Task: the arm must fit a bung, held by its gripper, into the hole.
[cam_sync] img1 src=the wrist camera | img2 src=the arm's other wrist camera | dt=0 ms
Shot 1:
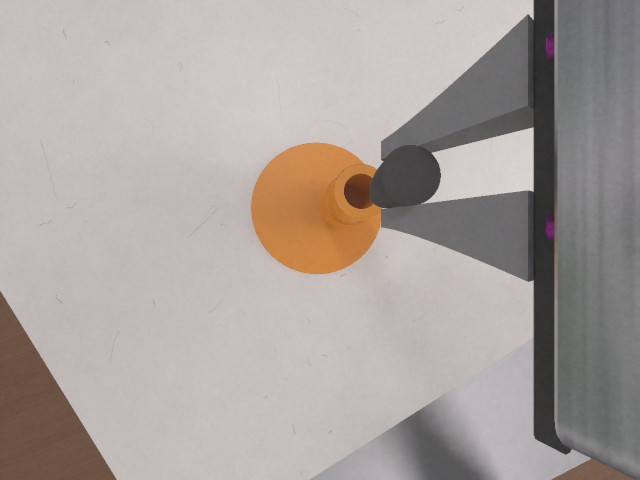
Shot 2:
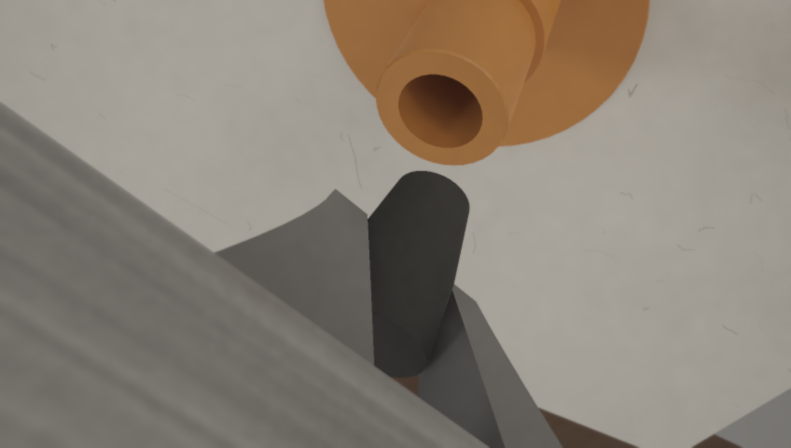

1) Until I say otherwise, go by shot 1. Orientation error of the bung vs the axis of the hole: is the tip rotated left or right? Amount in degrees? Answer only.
Right, 2°

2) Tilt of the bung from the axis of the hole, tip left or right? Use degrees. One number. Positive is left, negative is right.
-2

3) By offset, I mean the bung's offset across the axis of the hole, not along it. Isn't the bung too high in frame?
No

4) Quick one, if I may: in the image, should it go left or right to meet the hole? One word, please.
left
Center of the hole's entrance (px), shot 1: (361, 191)
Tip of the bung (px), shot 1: (384, 191)
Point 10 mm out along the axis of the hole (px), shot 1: (366, 187)
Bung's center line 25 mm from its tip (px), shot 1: (405, 178)
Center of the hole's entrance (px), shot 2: (439, 113)
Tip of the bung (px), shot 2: (432, 200)
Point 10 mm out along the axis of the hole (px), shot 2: (425, 142)
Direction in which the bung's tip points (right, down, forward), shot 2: [0.36, -0.71, 0.60]
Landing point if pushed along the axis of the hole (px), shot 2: (468, 116)
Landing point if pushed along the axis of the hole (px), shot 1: (369, 200)

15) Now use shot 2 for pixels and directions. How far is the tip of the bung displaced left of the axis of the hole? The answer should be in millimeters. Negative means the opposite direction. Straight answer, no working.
-6

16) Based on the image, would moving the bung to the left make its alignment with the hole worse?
No

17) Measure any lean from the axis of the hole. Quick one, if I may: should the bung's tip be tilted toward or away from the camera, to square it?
Away

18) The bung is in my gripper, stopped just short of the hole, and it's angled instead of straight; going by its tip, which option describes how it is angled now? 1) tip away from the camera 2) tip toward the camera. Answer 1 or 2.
2
